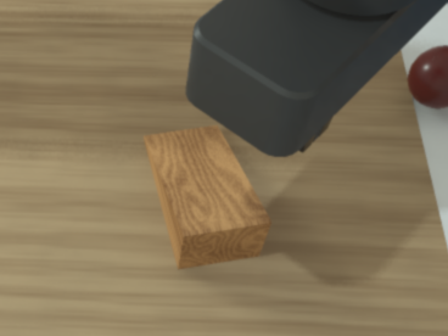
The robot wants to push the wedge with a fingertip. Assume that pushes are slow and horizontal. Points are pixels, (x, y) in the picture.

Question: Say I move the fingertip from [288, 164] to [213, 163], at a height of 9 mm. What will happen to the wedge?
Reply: It slides, and turns counterclockwise by about 30° (seen from above).
